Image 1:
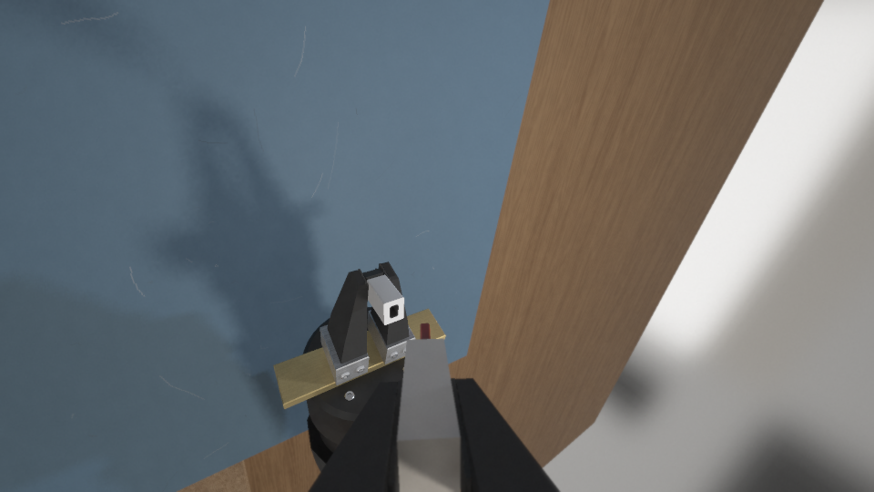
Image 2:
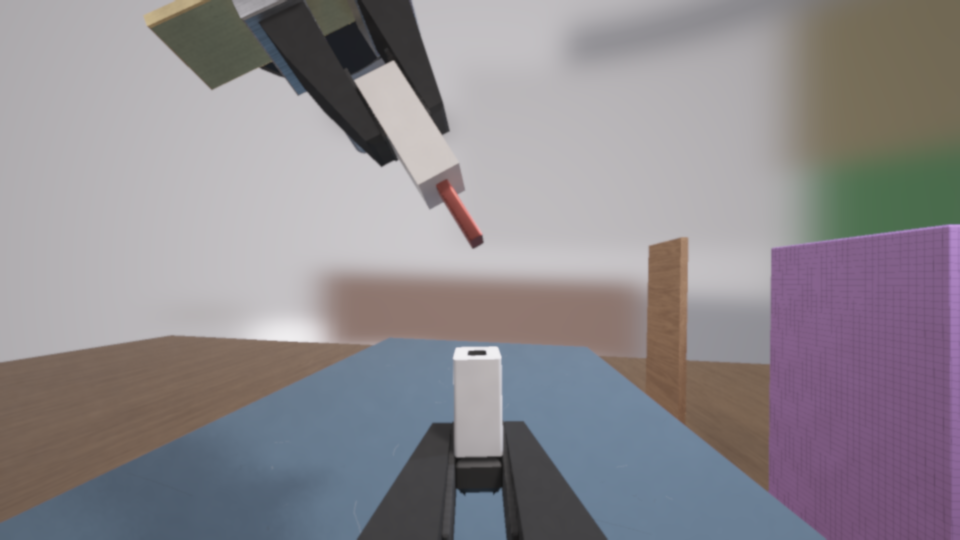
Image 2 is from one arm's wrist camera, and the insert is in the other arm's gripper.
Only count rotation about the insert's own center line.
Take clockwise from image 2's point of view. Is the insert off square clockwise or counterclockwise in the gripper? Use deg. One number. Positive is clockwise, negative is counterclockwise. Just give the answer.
0
